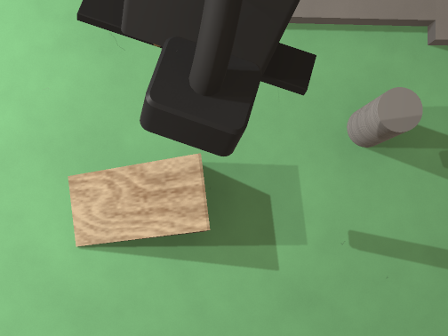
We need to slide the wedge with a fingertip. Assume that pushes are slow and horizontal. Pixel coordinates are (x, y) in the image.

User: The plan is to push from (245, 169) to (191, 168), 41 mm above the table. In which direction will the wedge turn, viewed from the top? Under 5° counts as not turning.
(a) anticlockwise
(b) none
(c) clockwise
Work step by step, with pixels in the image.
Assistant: In the image, it goes mostly left.
The center of mass is at (155, 200).
The push's line passes above the center of mass.
Pushing left, above the center of mass, turns it counterclockwise.
Answer: a
